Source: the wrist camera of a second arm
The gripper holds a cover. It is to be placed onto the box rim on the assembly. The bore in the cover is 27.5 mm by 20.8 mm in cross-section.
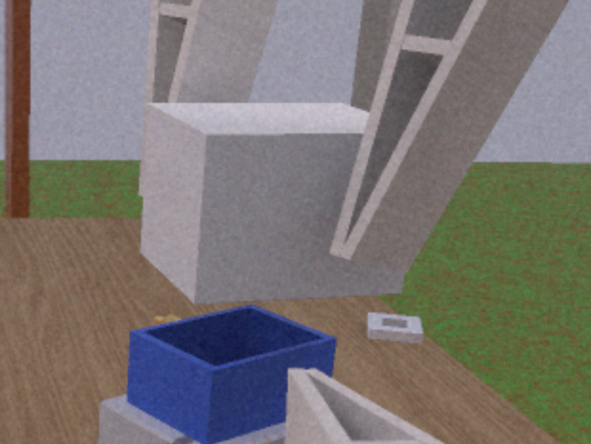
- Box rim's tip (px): (233, 334)
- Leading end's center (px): (265, 273)
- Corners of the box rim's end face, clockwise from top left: (129, 331), (251, 303), (337, 338), (212, 371)
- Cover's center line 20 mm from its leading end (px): (278, 140)
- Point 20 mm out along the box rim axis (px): (245, 207)
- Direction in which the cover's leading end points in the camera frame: [-0.04, 0.91, 0.40]
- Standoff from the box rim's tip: 9.7 mm
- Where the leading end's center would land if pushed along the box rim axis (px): (259, 334)
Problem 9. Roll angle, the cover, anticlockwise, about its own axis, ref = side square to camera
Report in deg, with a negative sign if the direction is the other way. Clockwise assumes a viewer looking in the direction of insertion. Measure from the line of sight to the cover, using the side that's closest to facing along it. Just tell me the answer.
24.6
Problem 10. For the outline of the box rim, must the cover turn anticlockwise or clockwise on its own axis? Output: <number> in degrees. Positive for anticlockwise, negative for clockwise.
21.2
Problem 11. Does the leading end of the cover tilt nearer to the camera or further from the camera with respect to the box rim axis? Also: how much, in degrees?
0.0°
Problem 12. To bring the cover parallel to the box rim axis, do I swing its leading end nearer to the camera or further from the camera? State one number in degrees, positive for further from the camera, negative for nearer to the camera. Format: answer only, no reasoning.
0.0
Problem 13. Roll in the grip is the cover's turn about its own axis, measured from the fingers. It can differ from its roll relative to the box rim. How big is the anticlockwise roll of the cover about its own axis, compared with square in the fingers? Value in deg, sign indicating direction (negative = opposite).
-25.7
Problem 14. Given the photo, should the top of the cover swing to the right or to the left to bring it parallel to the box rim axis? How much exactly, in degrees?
0.0°
